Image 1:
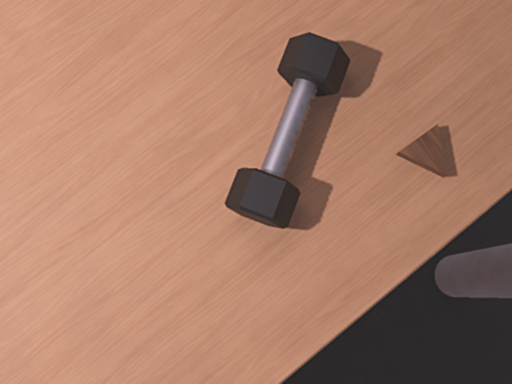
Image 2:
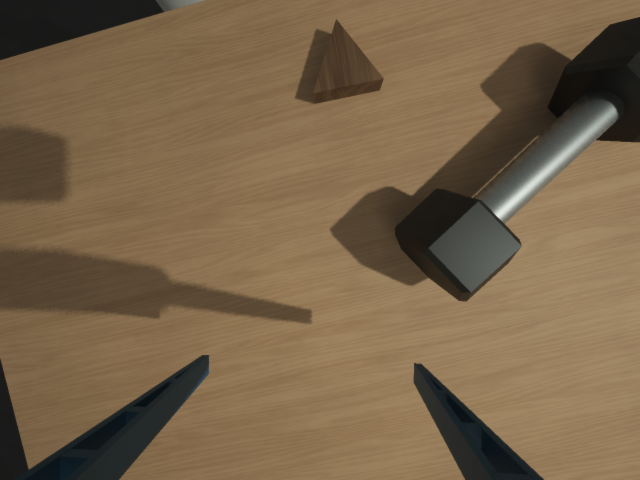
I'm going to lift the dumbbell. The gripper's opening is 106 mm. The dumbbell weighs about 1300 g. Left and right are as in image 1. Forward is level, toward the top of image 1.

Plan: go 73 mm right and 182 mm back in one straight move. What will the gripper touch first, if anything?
Nothing
